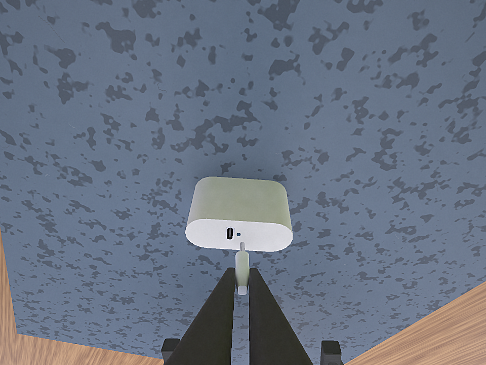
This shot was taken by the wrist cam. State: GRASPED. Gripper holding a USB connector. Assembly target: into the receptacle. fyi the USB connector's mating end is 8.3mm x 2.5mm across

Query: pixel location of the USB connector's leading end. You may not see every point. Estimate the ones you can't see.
[242, 247]

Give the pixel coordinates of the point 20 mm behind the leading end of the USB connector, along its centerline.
[242, 281]

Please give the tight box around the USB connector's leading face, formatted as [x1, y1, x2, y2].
[239, 241, 244, 253]

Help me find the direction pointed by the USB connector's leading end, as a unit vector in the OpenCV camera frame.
[-0.01, -0.56, 0.83]

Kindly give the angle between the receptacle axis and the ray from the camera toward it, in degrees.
48.9°

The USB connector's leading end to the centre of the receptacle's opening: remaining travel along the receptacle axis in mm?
2.9 mm

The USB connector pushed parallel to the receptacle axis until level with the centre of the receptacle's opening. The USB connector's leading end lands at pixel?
[242, 242]

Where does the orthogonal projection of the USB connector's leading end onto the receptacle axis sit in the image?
[229, 238]

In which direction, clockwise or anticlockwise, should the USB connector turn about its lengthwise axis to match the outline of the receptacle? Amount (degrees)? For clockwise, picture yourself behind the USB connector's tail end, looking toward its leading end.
clockwise, 3.2°

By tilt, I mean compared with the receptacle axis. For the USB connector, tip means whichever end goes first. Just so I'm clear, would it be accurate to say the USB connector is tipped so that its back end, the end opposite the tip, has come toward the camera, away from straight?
Yes

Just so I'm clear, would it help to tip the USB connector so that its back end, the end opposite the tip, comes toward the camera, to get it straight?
No

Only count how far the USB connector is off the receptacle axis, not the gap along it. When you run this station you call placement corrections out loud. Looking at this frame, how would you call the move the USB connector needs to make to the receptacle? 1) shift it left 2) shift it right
1

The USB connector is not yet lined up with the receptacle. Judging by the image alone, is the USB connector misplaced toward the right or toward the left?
Toward the right

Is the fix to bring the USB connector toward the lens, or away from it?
Toward the lens, 6.6 mm.

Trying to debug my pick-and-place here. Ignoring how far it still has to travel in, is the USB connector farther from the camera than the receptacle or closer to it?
Farther

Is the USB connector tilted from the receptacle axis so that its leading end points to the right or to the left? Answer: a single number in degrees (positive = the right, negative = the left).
-1.2
